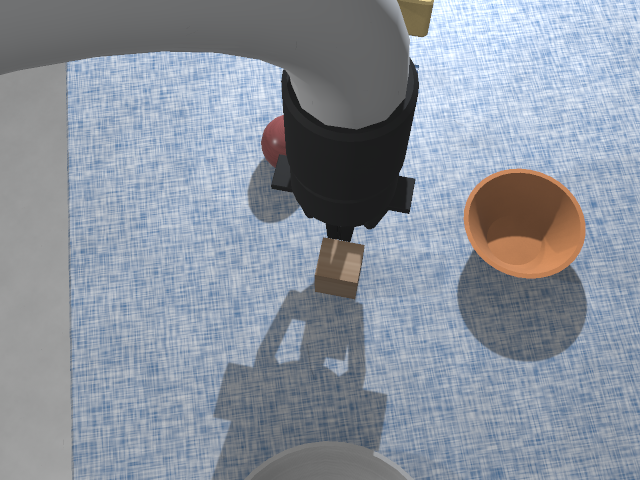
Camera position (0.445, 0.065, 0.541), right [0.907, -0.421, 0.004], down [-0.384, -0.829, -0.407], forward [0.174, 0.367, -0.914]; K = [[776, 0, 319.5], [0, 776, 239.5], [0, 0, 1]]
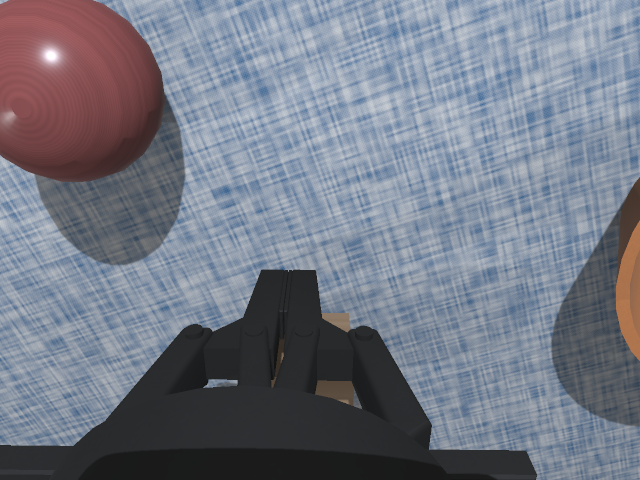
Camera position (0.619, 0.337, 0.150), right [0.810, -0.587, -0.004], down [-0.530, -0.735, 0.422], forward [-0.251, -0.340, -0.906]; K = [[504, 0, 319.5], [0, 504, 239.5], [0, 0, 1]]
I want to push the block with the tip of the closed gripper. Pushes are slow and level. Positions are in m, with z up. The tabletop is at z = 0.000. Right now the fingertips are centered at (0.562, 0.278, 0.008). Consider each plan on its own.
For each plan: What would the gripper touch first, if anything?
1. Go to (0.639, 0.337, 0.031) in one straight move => Nothing
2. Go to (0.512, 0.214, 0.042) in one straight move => The block
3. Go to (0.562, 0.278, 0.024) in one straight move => Nothing
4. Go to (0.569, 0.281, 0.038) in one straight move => Nothing
